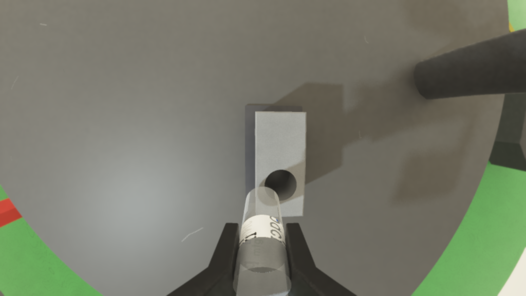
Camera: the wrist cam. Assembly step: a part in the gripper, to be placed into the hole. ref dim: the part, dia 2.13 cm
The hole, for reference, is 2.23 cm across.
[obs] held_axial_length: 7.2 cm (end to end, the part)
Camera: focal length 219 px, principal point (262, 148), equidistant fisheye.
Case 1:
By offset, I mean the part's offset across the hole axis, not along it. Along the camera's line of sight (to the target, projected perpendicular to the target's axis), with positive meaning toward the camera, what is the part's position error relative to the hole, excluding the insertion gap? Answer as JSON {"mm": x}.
{"mm": -4.5}
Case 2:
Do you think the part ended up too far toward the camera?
No
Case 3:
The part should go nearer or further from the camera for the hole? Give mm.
Nearer, 4.5 mm.
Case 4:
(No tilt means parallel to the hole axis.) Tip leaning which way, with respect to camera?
Toward the camera.
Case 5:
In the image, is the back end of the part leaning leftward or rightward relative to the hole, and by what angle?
Leftward, 4°
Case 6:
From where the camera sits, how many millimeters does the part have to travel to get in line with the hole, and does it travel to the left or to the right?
14.3 mm, to the right
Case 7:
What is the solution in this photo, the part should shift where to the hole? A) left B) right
B
